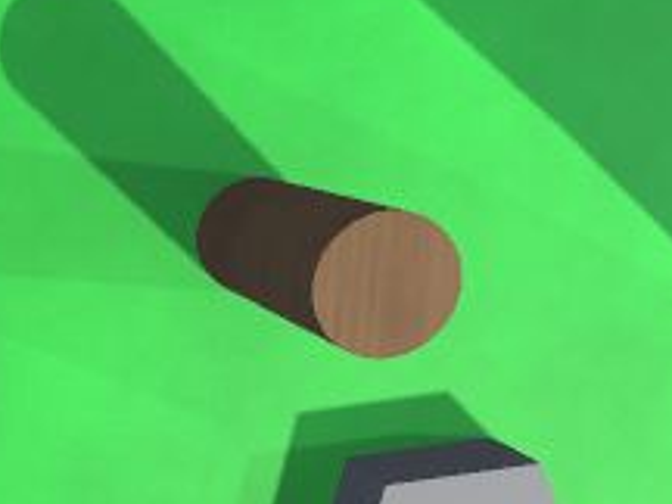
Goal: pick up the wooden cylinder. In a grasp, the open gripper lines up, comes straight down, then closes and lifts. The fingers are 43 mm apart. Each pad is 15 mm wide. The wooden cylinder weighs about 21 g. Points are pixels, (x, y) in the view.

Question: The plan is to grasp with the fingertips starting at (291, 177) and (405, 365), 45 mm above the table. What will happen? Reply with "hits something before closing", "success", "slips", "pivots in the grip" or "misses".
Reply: success
